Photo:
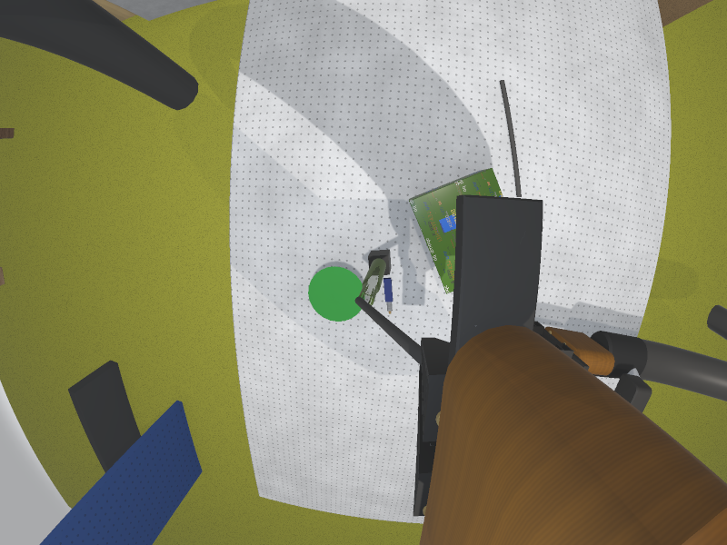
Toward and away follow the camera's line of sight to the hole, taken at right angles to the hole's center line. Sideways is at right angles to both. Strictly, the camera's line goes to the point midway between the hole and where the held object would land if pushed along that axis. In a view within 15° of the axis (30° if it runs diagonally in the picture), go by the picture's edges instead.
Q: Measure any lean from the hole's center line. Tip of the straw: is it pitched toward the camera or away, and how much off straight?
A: Away, 15°
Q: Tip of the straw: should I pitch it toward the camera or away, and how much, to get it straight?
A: Toward, 15°
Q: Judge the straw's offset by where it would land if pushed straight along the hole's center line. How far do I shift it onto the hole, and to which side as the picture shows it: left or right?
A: 5 mm to the right
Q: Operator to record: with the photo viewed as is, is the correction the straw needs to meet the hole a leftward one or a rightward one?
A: Rightward
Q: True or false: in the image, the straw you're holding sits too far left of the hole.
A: True
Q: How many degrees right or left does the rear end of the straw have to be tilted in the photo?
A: 16° left.
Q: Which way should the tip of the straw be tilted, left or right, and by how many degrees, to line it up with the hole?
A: Right, 16 degrees
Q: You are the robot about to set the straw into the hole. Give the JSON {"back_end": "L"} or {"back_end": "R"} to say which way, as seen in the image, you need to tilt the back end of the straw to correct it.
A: {"back_end": "L"}
